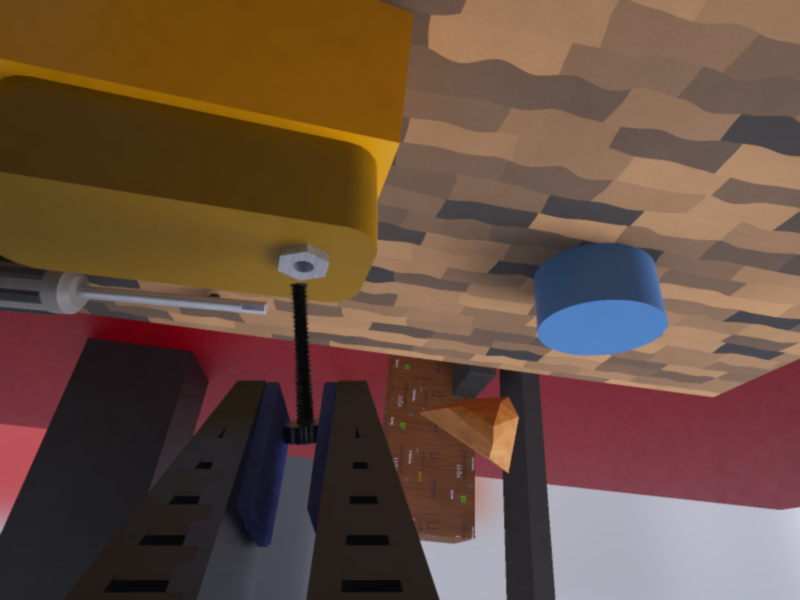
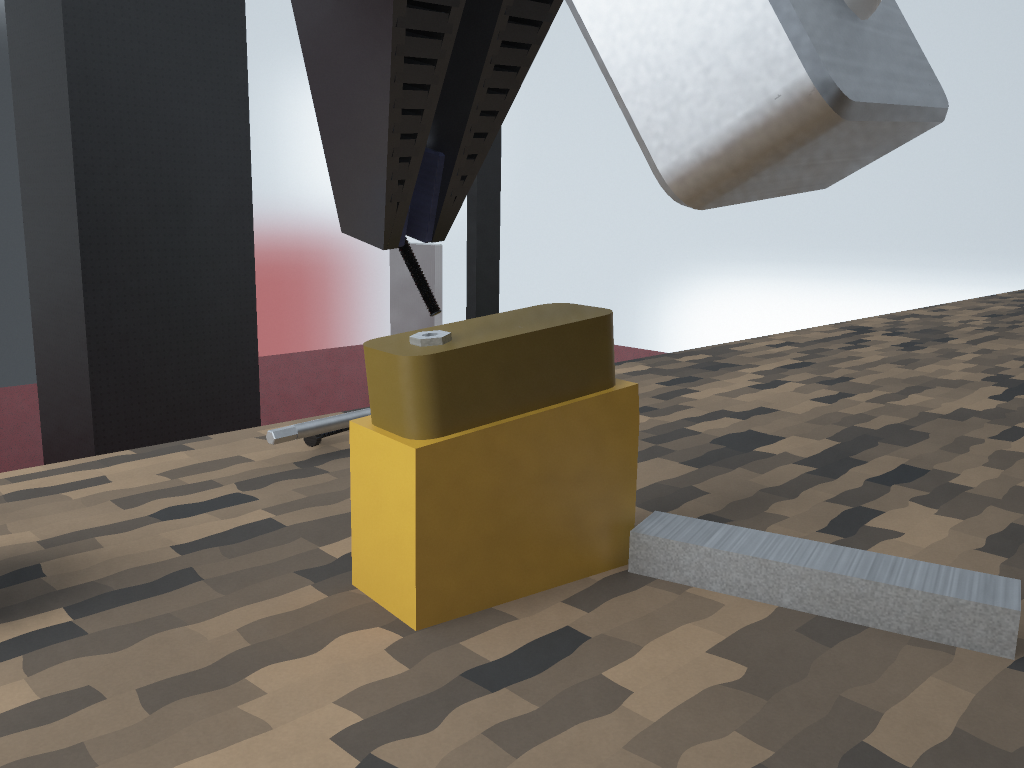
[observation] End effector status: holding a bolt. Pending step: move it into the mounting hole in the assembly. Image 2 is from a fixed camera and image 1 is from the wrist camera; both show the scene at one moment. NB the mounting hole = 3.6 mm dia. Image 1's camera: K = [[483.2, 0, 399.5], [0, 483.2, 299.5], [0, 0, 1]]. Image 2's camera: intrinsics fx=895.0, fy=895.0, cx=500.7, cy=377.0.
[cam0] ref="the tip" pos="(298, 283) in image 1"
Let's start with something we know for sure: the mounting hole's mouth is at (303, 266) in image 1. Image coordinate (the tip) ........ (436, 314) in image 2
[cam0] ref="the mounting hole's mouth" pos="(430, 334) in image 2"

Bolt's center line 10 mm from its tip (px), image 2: (416, 273)
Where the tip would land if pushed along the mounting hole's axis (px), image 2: (438, 335)
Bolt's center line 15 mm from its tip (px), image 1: (303, 376)
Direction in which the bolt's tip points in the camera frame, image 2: [0.43, 0.90, 0.00]
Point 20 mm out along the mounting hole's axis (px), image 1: (293, 377)
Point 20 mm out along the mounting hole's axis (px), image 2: (422, 245)
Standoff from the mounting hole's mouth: 4.8 mm
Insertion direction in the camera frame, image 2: [0.07, 0.97, 0.25]
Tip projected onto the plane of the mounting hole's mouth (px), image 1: (301, 259)

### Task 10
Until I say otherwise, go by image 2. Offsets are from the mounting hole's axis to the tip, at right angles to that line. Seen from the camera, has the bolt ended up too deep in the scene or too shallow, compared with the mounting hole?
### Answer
Too shallow

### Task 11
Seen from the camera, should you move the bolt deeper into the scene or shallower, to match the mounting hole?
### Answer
Deeper

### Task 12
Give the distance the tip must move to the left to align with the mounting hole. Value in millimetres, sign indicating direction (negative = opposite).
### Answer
1.7

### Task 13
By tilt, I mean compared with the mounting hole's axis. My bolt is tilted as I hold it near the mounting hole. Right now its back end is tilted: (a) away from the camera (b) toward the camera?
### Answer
a

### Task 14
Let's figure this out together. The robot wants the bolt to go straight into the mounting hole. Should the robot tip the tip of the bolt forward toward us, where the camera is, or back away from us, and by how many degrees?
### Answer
Back away from us, 16 degrees.

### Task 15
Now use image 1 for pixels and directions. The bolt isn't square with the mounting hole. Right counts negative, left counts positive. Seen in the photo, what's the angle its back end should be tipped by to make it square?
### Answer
8°

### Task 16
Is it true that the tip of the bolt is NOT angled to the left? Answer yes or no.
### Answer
no
